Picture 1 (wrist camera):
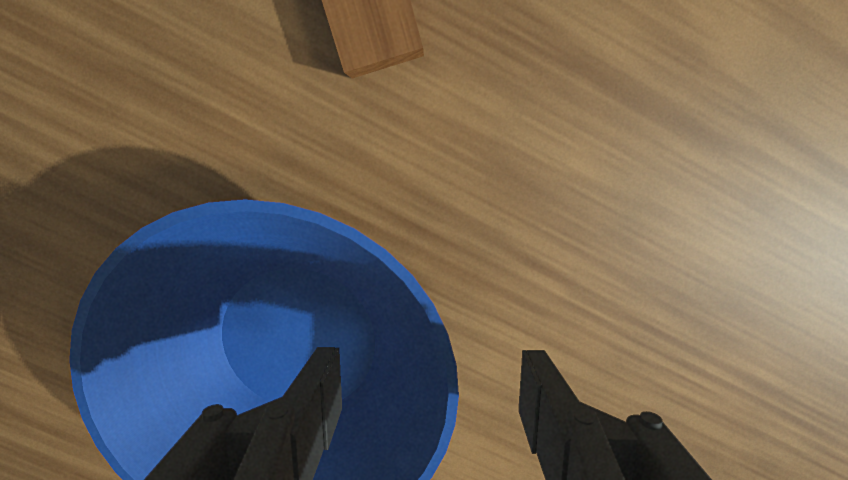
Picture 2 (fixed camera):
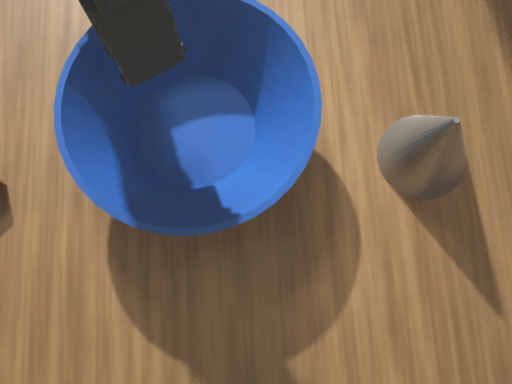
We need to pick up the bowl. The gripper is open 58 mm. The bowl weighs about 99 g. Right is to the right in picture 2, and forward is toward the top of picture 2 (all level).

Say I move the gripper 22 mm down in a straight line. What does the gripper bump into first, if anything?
Nothing
